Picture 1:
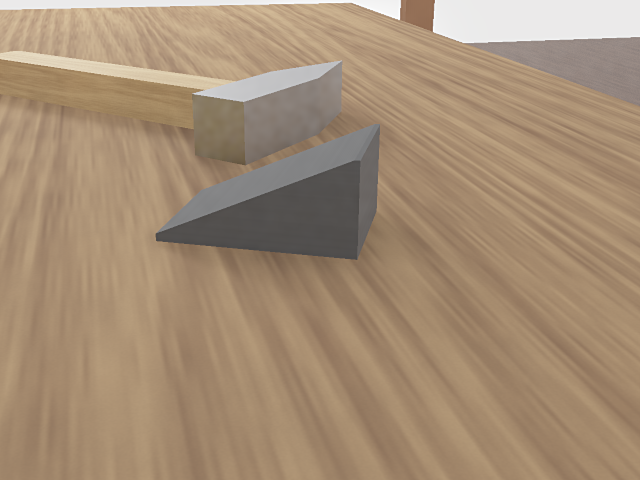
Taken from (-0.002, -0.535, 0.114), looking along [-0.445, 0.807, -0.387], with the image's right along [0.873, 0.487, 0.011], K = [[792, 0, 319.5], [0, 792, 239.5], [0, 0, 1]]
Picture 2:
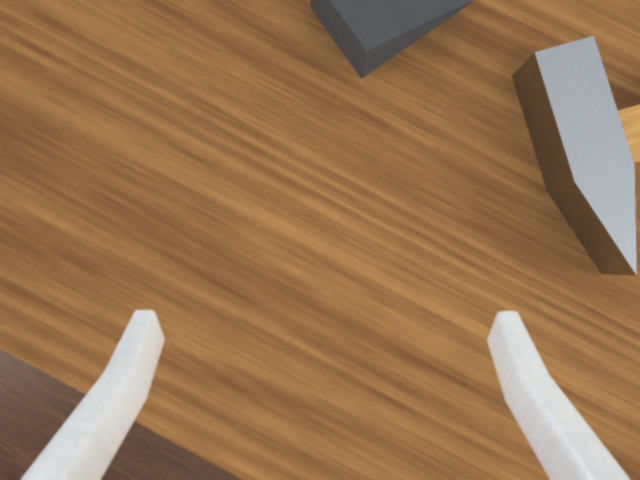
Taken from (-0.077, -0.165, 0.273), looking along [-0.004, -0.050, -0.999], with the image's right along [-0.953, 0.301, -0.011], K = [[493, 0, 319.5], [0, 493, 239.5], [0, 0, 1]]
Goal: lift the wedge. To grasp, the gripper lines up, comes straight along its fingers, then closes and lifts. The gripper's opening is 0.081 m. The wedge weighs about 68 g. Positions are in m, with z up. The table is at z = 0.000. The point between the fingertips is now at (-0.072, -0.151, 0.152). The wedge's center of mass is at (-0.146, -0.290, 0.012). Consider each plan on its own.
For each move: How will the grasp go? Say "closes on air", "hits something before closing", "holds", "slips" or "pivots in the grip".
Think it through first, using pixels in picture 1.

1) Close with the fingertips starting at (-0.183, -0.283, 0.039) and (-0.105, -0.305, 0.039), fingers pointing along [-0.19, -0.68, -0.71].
Open fingertips: (228, 112) and (384, 156)
Their height above the table: 0.039 m
Way in: clear.
The fingers overlap it by 0.002 m from their tips.
They meet a corner or a slope.
That's too steep for friction to hold.
Answer: slips

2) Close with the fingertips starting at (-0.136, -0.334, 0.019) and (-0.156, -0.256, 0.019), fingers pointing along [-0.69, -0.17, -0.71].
Open fingertips: (256, 223) and (320, 155)
Their height above the table: 0.019 m
Way in: clear.
The fingers overlap it by 0.031 m from their tips.
Width at the pads: 0.049 m
Once gripped, the pads press on it head-on.
Weight: about 68 g
Center of mass: (298, 197)
The pads can hold that.
Answer: holds

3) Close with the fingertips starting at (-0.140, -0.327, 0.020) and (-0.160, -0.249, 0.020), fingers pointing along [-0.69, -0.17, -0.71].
Open fingertips: (258, 210) and (320, 146)
Their height above the table: 0.020 m
Way in: clear.
The fingers overlap it by 0.027 m from their tips.
Width at the pads: 0.049 m
Once gripped, the pads press on it head-on.
Weight: about 68 g
Center of mass: (298, 197)
The pads can hold that.
Answer: holds
